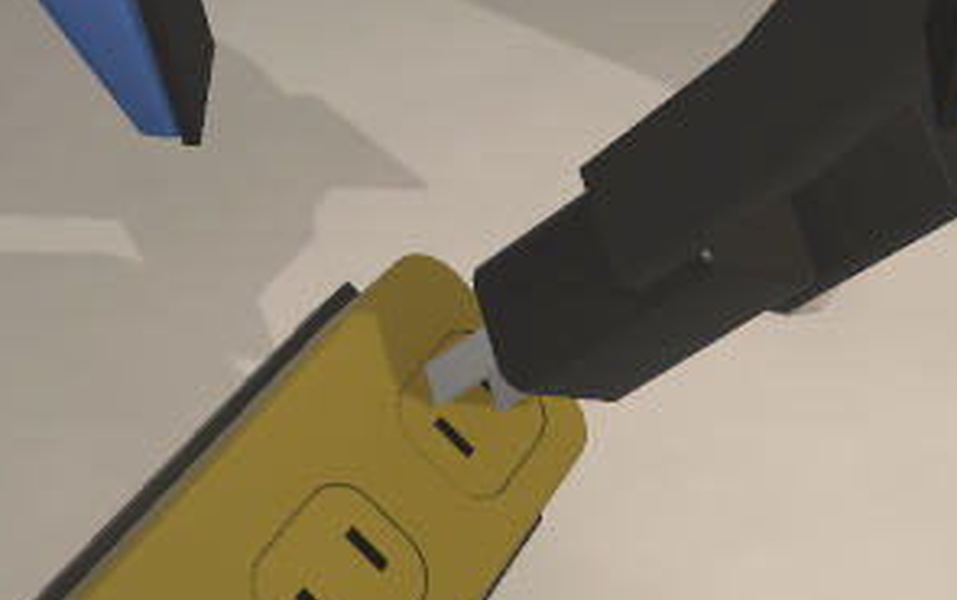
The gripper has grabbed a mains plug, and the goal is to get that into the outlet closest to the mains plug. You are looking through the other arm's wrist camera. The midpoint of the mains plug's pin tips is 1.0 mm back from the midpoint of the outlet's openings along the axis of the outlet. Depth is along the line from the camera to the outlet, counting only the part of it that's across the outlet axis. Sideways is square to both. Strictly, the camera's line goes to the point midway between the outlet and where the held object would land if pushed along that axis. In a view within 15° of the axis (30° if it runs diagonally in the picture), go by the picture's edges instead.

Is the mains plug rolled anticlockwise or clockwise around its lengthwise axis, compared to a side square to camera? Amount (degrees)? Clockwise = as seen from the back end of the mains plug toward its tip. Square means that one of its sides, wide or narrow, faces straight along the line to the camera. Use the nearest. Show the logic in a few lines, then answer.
Across its tip, its midline runs from (458, 370) to (469, 409)
Square to the camera, that would run from (451, 372) to (475, 408)
So it's rolled about 26° clockwise
Final answer: clockwise, 26°
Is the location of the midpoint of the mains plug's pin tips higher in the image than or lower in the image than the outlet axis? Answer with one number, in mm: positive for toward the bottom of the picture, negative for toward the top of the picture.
-3.5
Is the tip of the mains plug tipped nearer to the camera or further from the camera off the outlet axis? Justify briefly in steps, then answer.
If it were straight, the mains plug would be seen about 46° from end-on
It's seen about 52° from end-on
Its back end leans 52 - 46 = 6° further from the camera, so its tip points nearer to the camera
Final answer: nearer
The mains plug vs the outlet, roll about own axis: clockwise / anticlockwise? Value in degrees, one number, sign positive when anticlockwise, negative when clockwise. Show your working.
Across its tip, its midline runs from (458, 370) to (469, 409)
Matched to the outlet, that would run from (449, 374) to (477, 406)
So it's rolled about 39° clockwise
Final answer: -39
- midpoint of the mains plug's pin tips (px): (463, 390)
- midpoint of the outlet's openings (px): (473, 412)
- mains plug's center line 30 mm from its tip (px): (608, 296)
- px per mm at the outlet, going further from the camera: 4.8
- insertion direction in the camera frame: [-0.60, 0.49, 0.63]
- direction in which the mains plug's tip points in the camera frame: [-0.69, 0.48, 0.54]
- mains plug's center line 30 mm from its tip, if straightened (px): (588, 294)
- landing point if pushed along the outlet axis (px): (459, 393)
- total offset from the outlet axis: 3.5 mm
